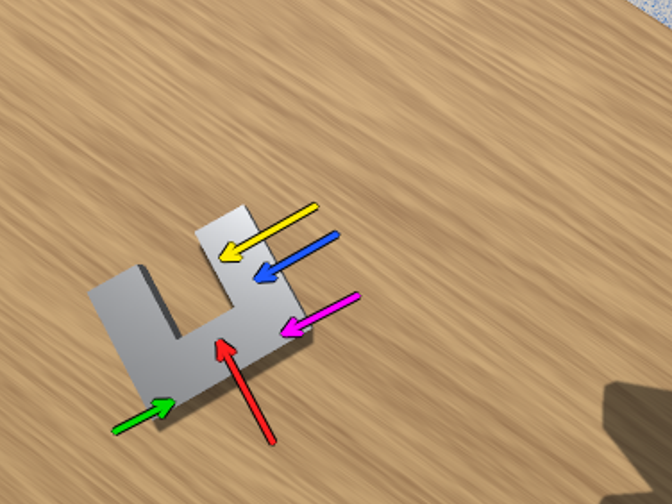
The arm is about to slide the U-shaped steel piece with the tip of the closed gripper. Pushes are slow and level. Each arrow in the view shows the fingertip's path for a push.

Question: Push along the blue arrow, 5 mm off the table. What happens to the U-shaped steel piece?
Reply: It slides along with almost no turn.
